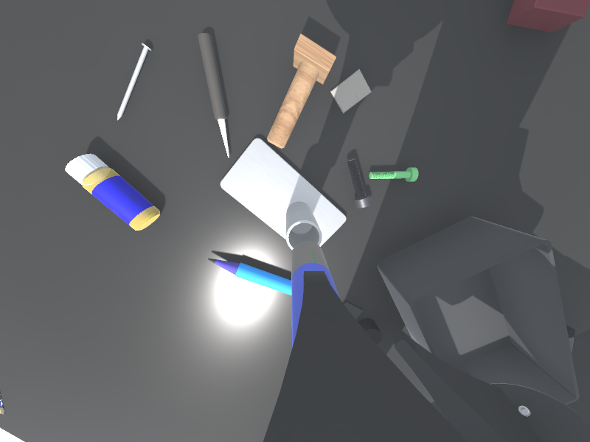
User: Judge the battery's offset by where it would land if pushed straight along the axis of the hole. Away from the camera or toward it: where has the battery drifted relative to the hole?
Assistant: Away from it

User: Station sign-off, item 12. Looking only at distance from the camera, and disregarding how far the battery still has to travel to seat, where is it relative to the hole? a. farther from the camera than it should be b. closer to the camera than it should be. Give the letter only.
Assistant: a
